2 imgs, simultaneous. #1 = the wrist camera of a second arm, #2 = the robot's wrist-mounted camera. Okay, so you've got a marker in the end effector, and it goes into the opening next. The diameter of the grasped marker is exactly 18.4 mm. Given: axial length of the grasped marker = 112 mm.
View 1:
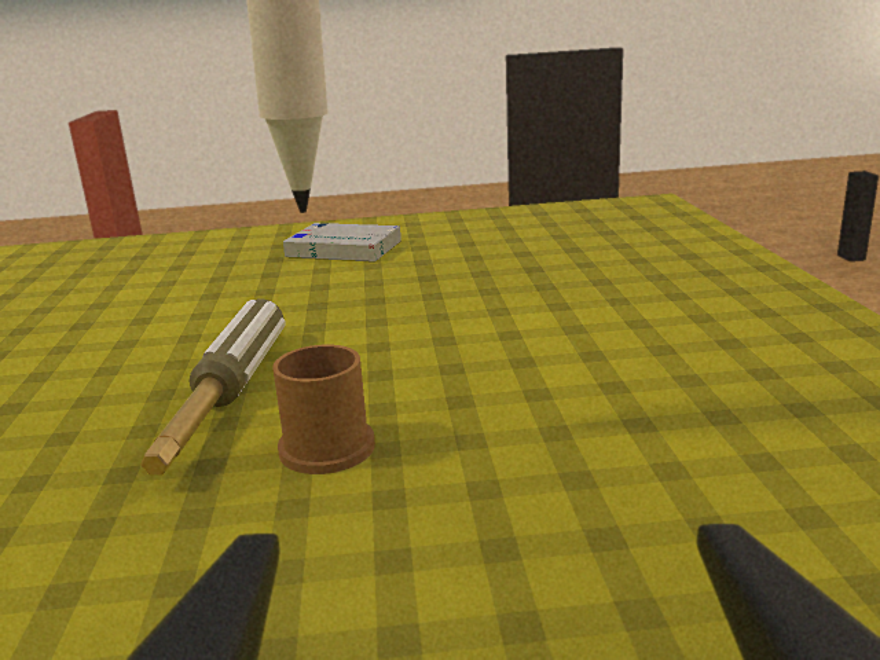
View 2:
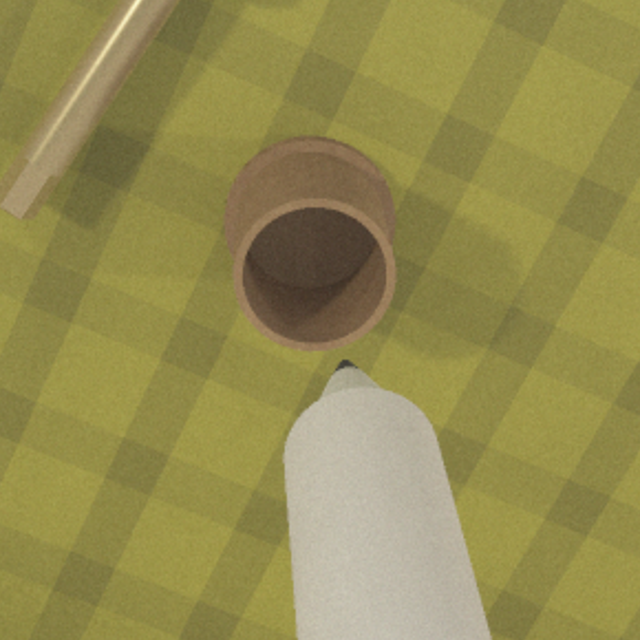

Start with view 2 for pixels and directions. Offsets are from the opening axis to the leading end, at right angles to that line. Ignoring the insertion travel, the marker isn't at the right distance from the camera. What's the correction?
Move it farther from the camera.

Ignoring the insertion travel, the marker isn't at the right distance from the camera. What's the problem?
It's too close to the camera.

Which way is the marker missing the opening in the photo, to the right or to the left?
It's missing it to the right.

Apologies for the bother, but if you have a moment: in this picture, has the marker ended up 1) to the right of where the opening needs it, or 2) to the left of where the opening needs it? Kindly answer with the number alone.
1

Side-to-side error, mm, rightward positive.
3.1 mm
